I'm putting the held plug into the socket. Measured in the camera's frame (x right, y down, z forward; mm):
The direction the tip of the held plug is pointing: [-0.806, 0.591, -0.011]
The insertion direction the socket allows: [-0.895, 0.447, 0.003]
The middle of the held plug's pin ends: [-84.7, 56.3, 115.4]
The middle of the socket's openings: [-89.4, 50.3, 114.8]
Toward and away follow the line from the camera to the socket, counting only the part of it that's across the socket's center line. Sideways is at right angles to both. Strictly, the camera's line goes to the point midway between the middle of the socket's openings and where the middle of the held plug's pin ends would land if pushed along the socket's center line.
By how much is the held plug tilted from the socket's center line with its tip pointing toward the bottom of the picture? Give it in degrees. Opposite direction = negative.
9.7
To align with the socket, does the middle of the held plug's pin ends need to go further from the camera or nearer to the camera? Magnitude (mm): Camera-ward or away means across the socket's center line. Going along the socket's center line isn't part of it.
nearer, 1.1 mm
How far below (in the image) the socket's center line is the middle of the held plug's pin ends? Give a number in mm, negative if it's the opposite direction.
7.4
